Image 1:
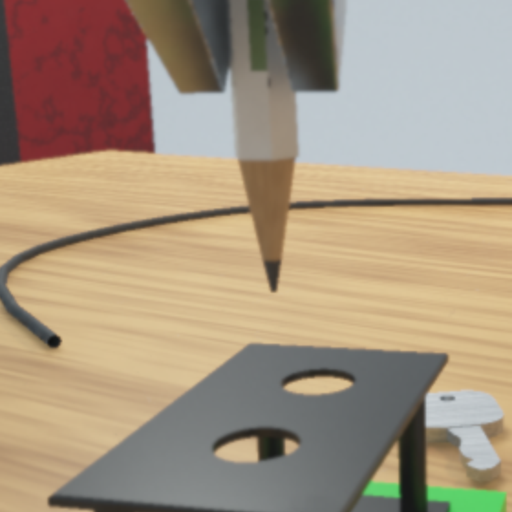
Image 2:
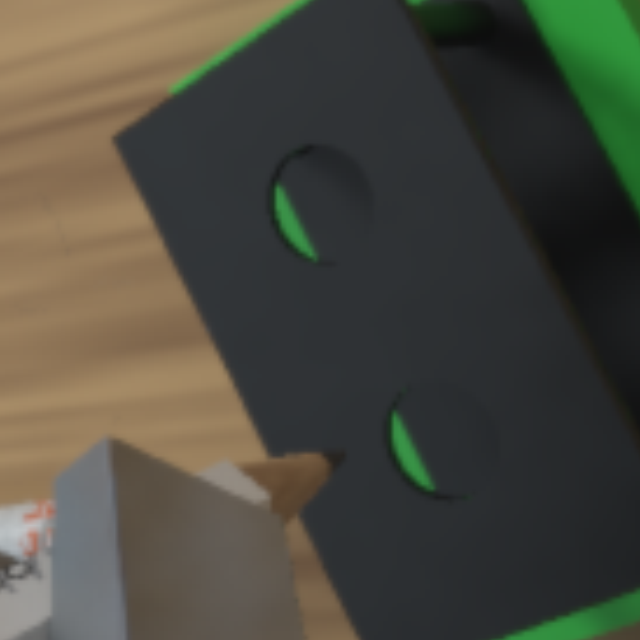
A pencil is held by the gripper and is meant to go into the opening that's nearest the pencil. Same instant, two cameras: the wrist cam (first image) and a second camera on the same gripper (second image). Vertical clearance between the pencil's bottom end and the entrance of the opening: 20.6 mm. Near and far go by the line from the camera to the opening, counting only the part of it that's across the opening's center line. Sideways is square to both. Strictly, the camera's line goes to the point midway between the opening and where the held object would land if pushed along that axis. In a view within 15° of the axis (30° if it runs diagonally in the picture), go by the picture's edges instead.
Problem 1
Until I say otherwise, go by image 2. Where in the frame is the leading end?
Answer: [341, 454]
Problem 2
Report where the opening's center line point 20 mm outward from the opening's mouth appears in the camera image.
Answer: [343, 498]
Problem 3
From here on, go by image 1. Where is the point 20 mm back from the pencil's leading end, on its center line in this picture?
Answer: [266, 143]
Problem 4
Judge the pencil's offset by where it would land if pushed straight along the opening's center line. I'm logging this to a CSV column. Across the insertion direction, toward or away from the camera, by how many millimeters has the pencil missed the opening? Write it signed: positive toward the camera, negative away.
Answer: -2
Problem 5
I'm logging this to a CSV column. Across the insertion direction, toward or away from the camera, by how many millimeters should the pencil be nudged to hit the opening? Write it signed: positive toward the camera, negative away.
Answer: 2
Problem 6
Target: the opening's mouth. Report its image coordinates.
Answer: [256, 443]
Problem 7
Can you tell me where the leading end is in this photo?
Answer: [273, 291]
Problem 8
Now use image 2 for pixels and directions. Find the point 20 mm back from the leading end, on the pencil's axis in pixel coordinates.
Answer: [215, 522]
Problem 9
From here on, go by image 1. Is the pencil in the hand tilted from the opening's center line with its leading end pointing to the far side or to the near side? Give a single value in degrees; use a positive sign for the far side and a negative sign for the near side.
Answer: 0
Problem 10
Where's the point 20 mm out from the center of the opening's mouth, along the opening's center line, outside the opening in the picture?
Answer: [248, 302]
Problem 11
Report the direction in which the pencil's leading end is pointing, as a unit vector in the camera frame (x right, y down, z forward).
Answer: [0.01, 0.98, 0.22]
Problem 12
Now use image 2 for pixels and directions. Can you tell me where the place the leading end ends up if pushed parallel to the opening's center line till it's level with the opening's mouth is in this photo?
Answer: [442, 399]
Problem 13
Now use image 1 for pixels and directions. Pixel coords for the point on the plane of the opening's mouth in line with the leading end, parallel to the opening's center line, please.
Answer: [281, 435]
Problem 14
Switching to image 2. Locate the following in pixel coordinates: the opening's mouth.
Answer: [441, 440]
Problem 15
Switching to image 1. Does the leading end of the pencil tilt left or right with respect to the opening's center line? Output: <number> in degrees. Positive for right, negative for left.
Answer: 0
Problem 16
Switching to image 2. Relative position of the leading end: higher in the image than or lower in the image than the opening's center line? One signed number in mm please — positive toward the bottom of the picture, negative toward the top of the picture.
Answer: -3
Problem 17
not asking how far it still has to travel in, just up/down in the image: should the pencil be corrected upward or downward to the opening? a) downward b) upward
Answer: a
